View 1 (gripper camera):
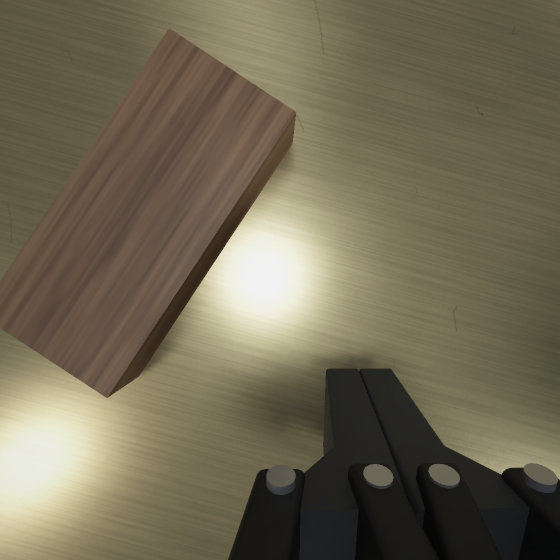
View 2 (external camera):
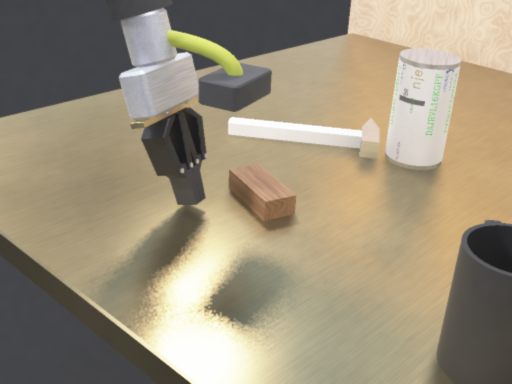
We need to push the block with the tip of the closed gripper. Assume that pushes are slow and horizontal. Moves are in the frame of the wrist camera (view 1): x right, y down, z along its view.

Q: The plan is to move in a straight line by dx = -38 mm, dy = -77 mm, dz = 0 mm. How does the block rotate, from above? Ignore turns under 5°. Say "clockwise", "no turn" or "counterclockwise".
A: counterclockwise

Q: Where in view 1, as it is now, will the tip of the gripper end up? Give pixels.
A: (208, 111)

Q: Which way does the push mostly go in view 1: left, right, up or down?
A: up

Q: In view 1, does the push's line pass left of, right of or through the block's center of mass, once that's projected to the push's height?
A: Right of it
